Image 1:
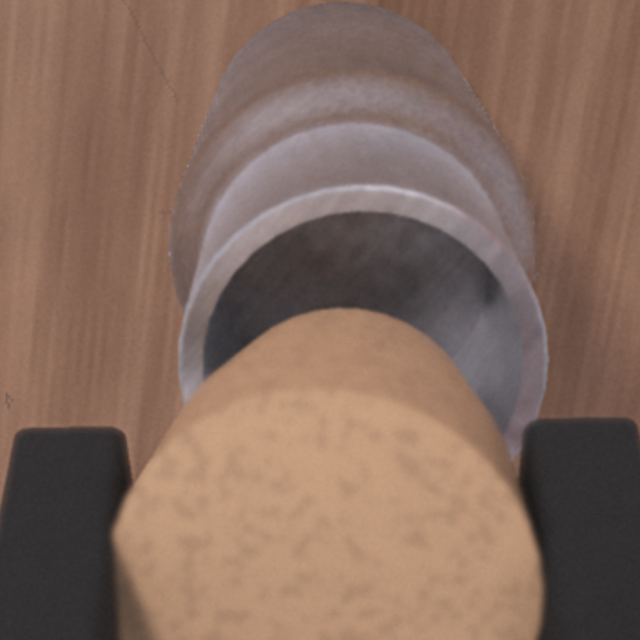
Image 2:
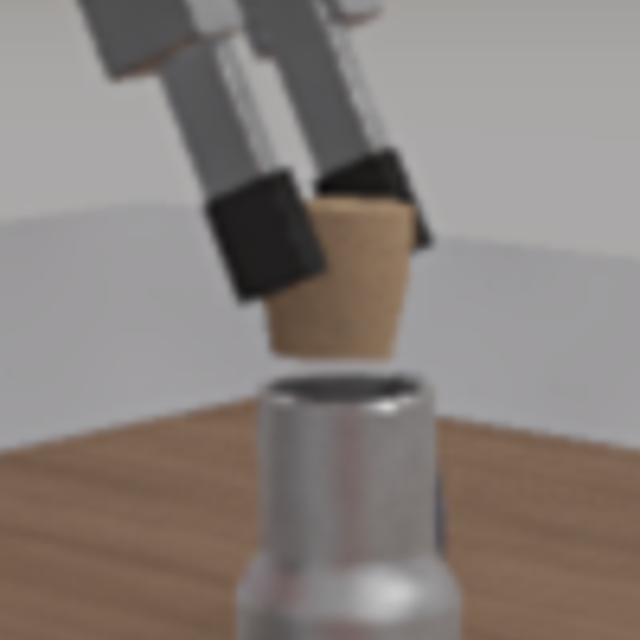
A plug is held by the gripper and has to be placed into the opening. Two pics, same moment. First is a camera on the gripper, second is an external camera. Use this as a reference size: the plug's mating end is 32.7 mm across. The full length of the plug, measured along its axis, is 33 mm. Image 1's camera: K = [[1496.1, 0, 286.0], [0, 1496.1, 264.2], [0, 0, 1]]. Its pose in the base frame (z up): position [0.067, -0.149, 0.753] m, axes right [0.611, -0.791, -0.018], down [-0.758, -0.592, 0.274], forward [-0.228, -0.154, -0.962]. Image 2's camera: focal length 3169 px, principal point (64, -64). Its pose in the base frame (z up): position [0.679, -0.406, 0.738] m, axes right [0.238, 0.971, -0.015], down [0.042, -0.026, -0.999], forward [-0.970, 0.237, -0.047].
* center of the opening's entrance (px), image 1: (362, 366)
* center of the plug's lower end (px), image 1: (345, 433)
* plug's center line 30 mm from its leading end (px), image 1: (325, 574)
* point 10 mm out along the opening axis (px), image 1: (365, 401)
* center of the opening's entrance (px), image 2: (345, 388)
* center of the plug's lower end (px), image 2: (331, 355)
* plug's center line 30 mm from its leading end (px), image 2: (335, 218)
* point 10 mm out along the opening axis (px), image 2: (345, 342)
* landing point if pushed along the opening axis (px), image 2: (331, 384)
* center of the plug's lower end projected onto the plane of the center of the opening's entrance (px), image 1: (344, 410)
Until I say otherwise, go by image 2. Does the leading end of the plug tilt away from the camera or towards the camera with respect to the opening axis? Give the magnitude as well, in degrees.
towards, 4°
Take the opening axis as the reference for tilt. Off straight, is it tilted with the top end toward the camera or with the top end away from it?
Top away
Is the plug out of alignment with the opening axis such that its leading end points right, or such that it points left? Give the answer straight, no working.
left
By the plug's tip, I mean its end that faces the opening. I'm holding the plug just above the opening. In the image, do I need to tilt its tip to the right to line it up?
Yes
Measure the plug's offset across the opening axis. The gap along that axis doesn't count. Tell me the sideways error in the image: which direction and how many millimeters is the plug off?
Left, 3.1 mm
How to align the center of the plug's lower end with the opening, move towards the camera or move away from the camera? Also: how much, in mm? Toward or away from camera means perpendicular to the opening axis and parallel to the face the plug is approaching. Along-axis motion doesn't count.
towards, 4.3 mm
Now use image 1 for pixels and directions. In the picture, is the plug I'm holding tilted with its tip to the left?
No
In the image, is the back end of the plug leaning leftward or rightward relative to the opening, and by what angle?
Leftward, 4°
